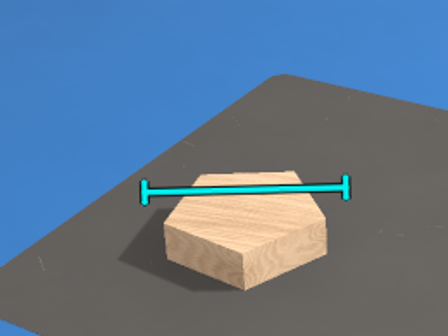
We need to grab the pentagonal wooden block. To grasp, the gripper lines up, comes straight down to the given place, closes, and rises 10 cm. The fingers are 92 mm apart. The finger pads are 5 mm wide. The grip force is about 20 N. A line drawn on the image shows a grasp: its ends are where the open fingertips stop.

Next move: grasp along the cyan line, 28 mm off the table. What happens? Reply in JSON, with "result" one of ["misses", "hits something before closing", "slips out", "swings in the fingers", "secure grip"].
{"result": "misses"}
